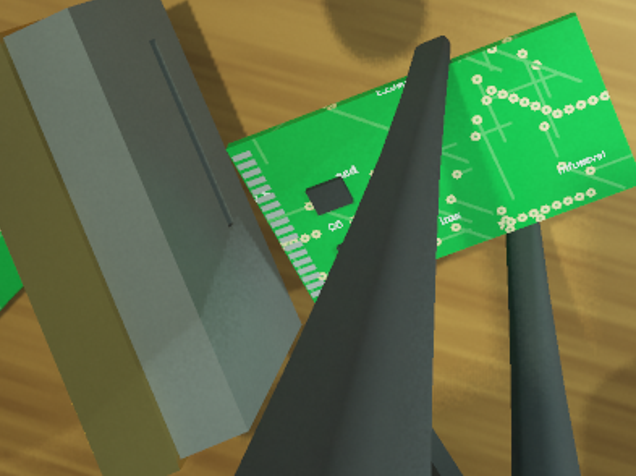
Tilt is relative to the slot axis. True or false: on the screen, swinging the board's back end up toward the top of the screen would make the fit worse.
False
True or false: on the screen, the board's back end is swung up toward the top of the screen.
False
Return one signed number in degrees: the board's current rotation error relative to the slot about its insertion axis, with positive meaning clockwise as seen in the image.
-17
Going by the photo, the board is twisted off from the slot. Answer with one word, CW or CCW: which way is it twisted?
CCW
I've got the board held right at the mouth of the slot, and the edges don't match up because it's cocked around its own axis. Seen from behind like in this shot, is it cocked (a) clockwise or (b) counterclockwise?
b
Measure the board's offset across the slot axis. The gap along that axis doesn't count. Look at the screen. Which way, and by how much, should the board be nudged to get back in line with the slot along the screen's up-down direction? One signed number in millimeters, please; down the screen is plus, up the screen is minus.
-22.2 mm
